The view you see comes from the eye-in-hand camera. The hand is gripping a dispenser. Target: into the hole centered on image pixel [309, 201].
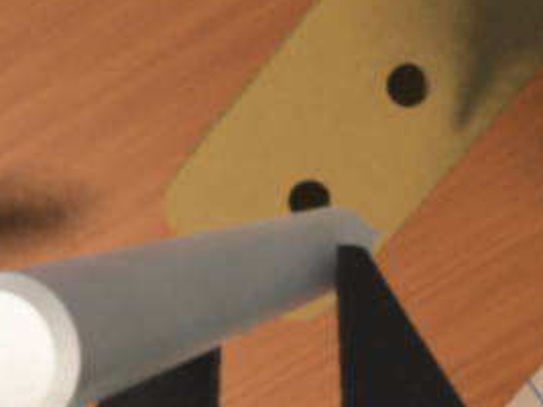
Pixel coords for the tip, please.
[377, 232]
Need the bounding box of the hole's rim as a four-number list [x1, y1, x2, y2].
[287, 180, 331, 222]
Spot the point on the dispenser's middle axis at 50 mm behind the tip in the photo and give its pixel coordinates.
[233, 279]
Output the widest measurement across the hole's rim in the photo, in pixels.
44 px
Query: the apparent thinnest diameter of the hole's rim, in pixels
43 px
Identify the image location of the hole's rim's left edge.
[287, 201]
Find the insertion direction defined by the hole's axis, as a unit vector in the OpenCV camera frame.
[-0.01, -0.17, 0.99]
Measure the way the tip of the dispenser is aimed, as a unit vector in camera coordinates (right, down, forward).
[0.33, -0.05, 0.94]
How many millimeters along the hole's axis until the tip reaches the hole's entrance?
Can't tell exactly when looking along the axis: roughly 19 to 36 mm. A side view would settle it.
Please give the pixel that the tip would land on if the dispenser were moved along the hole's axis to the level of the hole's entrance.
[364, 204]
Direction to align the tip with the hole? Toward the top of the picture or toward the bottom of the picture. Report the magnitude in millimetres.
Up, 0.4 mm
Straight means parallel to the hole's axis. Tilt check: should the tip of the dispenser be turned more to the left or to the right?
left
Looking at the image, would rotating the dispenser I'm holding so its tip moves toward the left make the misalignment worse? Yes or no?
No
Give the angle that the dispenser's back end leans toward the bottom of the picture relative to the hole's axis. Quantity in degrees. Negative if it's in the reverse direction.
-6.4
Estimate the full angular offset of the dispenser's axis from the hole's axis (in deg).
20.9°
